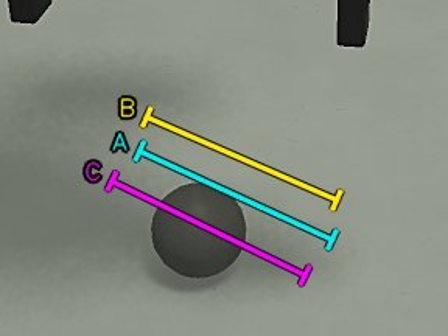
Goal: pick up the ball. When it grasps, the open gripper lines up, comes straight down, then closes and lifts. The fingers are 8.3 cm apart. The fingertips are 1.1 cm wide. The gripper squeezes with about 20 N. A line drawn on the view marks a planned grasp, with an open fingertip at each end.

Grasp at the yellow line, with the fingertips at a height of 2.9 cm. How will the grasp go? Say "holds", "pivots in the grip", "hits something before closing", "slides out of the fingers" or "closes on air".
closes on air
